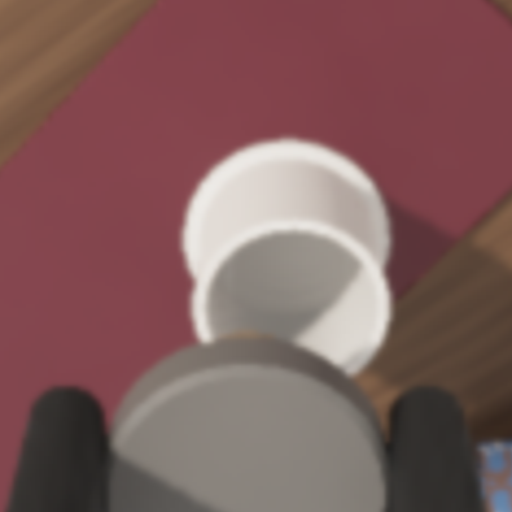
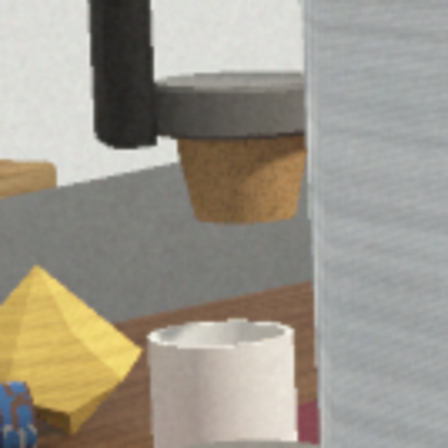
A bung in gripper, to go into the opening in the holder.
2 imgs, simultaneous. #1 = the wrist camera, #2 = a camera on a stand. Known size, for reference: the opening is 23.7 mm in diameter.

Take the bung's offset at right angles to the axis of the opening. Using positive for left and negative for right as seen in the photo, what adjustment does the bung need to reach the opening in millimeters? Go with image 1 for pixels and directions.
-6.1 mm
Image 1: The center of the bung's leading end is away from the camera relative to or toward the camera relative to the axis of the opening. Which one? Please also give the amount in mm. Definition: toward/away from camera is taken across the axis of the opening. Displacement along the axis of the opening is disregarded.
Away, 2.6 mm
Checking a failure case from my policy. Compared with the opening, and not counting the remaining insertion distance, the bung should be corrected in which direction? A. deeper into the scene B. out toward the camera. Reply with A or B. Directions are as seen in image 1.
B
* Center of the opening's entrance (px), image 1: [291, 309]
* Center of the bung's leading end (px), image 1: [246, 397]
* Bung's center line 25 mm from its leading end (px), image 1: [246, 499]
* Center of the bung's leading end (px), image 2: [245, 216]
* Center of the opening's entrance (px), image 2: [220, 333]
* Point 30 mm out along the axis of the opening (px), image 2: [213, 171]
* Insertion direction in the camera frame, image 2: [0.02, 0.98, 0.18]
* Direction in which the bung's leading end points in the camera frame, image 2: [0.02, 0.98, 0.18]
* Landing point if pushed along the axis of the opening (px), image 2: [250, 328]
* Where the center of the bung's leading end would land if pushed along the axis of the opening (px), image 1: [246, 327]
